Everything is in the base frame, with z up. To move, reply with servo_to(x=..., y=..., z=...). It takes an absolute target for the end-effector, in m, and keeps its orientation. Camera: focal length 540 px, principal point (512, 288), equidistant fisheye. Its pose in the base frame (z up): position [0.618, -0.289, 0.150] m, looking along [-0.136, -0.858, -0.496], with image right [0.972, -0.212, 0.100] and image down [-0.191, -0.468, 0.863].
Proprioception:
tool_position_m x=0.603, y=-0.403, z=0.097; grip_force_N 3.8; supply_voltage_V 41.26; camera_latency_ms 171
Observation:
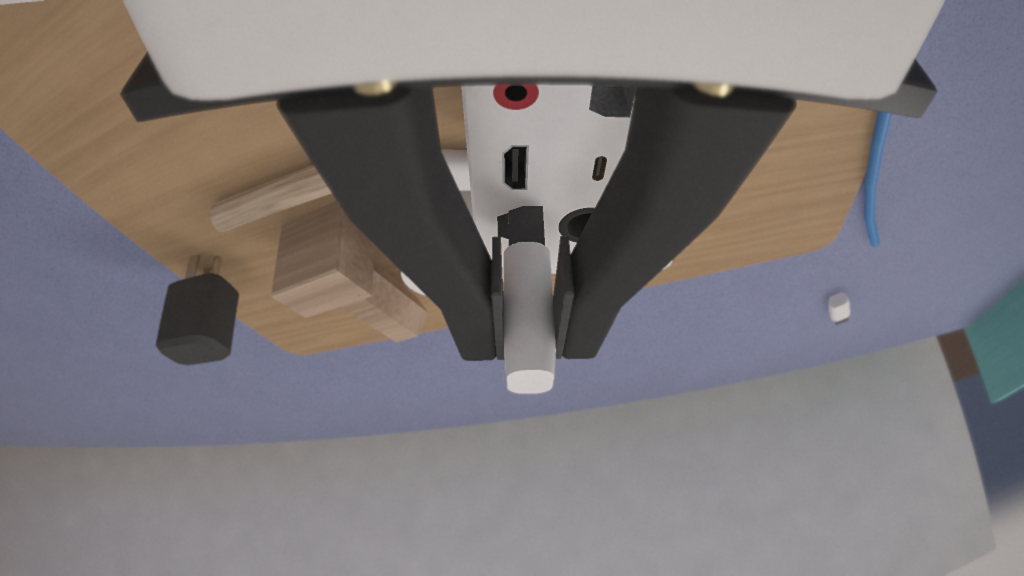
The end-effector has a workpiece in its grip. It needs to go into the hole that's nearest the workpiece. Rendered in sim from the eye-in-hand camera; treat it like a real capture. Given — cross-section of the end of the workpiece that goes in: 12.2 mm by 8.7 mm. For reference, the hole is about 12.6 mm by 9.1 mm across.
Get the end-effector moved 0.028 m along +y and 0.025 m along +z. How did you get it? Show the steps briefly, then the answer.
Now at x=0.603, y=-0.403, z=0.097
Move by x=0.000, y=0.028, z=0.025
x: 0.603 + 0.000 = 0.603
y: -0.403 + 0.028 = -0.375
z: 0.097 + 0.025 = 0.122
Answer: servo_to(x=0.603, y=-0.375, z=0.122)
